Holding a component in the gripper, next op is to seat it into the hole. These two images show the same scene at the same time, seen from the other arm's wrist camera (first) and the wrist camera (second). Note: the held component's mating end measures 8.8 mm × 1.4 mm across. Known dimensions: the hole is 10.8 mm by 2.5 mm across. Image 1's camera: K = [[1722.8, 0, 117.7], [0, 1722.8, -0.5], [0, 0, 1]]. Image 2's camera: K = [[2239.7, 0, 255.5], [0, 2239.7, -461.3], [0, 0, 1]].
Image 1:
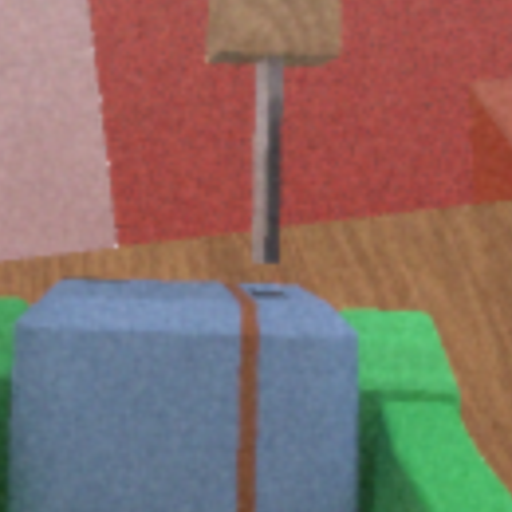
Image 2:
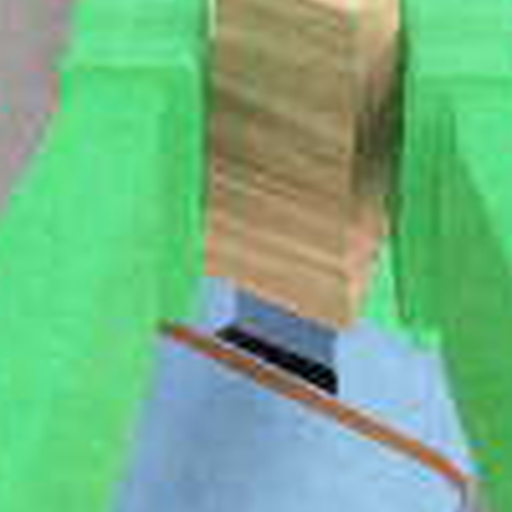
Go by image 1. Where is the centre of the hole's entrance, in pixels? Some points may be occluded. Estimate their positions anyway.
[268, 293]
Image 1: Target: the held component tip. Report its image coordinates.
[265, 263]
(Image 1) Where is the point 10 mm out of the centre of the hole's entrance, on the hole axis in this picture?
[270, 180]
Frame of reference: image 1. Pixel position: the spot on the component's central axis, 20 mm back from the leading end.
[270, 38]
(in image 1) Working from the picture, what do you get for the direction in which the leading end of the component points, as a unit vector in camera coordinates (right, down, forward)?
[-0.03, 0.99, -0.12]
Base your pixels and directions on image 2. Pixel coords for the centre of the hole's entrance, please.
[282, 350]
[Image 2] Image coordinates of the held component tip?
[286, 341]
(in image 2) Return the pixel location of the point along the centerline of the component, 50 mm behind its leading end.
[305, 16]
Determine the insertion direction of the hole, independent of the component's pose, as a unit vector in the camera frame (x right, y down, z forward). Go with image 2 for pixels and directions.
[-0.01, 0.69, 0.72]
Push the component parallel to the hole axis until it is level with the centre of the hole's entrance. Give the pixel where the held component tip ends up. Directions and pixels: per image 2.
[286, 355]
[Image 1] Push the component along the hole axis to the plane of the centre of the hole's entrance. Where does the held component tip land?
[265, 294]
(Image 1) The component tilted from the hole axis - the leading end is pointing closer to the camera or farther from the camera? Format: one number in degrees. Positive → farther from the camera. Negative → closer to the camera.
0
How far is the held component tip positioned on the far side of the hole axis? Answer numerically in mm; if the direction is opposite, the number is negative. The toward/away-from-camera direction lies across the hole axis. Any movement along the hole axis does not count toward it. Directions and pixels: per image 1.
0
